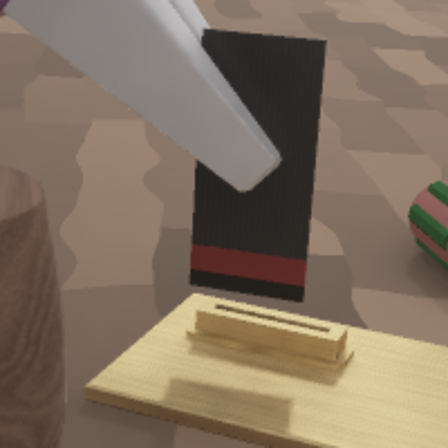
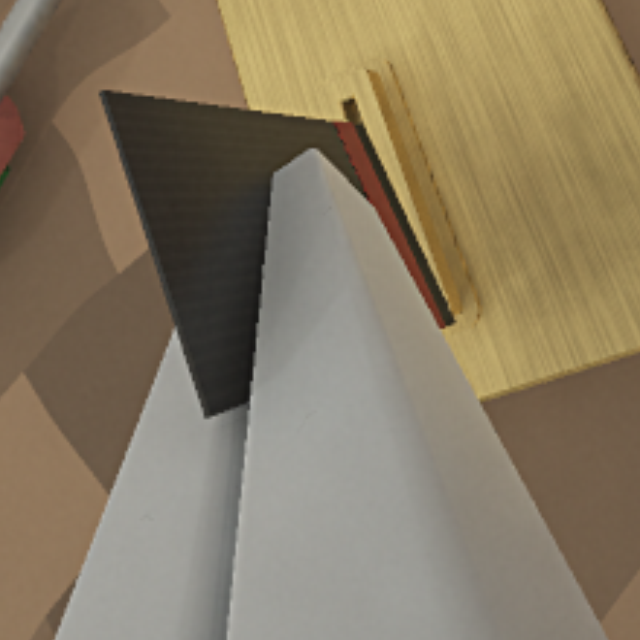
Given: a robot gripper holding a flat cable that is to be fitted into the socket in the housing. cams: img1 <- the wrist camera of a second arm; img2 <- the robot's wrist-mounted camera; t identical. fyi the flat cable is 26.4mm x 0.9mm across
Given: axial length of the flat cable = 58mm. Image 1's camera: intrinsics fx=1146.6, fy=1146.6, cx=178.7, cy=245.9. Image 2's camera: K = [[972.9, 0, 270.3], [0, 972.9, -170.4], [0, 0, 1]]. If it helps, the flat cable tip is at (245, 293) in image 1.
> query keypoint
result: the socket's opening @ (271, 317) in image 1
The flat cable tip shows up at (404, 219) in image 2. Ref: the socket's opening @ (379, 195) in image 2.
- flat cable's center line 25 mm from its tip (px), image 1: (253, 187)
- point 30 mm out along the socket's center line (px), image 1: (280, 193)
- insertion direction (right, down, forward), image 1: [-0.04, 0.94, 0.35]
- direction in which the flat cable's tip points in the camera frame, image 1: [-0.04, 0.94, 0.35]
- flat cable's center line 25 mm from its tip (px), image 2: (324, 226)
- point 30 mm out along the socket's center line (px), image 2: (281, 197)
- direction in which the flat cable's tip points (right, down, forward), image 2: [0.46, 0.30, 0.83]
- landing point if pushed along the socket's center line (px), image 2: (422, 218)
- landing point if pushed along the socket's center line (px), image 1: (243, 321)

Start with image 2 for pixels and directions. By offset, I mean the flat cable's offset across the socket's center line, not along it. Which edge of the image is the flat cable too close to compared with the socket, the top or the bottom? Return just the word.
bottom

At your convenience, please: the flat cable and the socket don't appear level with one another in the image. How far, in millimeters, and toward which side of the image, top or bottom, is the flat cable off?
Toward the bottom, 3.3 mm

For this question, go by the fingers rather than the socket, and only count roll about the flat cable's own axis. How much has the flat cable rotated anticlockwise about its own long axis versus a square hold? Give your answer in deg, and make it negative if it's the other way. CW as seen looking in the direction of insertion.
-4

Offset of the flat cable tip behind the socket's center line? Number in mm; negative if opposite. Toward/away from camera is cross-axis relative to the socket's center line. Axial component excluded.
-6.1

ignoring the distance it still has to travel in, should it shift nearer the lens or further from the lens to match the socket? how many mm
further from the lens, 6.1 mm

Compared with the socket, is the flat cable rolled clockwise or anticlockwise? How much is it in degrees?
7 degrees anticlockwise

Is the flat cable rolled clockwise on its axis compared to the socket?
no

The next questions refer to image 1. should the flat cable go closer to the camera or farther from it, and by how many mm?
farther from the camera, 3.1 mm

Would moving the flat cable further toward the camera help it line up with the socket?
No
